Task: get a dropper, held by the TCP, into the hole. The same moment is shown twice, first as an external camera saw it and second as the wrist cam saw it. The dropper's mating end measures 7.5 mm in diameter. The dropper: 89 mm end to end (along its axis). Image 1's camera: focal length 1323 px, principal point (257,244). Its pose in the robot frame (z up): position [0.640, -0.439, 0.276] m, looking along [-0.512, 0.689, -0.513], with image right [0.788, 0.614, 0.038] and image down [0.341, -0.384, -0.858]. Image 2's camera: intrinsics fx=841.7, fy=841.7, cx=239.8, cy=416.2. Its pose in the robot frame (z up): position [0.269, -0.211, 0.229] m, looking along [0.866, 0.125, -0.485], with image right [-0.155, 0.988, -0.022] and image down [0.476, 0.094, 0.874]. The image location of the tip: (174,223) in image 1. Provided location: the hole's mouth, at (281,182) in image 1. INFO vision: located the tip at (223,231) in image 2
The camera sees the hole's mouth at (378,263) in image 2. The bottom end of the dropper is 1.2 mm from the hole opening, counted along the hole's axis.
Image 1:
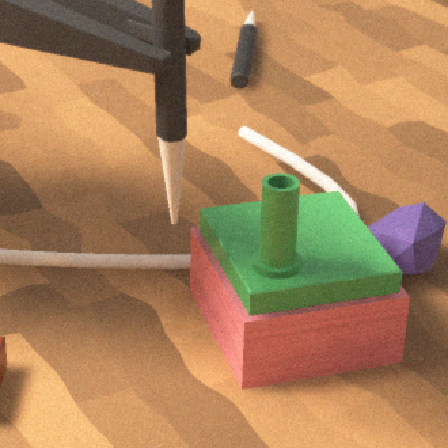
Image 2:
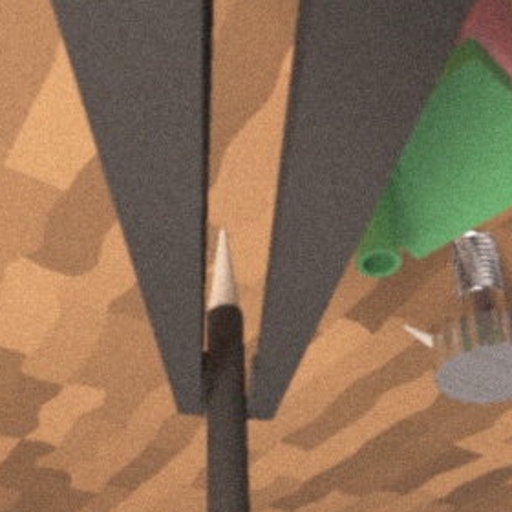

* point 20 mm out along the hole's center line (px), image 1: (284,122)
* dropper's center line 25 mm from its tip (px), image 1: (172,140)
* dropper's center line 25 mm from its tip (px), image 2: (224,309)
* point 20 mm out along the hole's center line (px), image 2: (383,326)
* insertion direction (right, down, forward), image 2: [0.02, -0.87, 0.48]
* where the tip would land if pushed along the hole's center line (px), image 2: (223,227)
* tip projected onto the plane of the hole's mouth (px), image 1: (174,226)

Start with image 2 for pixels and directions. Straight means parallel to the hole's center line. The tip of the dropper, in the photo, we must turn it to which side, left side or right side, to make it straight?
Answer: right

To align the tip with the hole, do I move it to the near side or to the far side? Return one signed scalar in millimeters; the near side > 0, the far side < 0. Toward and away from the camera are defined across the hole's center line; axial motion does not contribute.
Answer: -15.9

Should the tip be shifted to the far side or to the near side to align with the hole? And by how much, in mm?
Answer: 15.9 mm to the far side

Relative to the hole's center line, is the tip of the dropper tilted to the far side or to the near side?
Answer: far side

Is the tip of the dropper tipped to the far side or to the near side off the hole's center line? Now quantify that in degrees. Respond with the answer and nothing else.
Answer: 3.6° to the far side

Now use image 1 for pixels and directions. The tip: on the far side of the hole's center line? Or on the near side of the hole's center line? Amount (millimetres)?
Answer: 28.9 mm to the near side

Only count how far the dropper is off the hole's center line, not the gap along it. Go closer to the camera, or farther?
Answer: Farther.
